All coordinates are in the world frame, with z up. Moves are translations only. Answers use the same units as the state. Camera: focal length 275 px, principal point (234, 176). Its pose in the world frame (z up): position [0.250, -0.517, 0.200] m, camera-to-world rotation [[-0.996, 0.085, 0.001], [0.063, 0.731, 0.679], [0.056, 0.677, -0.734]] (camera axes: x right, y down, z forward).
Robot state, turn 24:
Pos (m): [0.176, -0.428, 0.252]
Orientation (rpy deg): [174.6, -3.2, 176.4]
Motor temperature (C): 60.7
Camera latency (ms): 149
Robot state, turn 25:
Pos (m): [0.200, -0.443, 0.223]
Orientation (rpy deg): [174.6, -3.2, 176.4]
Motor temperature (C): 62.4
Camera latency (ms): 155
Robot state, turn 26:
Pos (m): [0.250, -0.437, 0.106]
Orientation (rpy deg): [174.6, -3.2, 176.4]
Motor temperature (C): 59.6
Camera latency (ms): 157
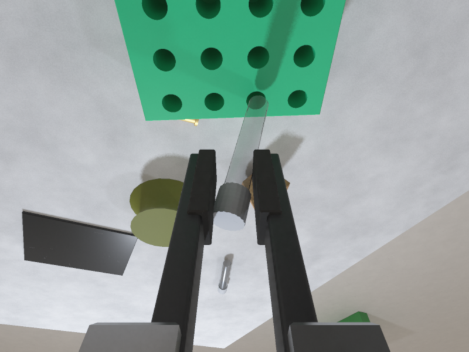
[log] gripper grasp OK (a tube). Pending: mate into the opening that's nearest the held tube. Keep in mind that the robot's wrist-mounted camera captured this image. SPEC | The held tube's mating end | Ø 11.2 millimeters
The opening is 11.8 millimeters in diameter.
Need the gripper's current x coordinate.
0.250
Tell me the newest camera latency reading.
157 ms
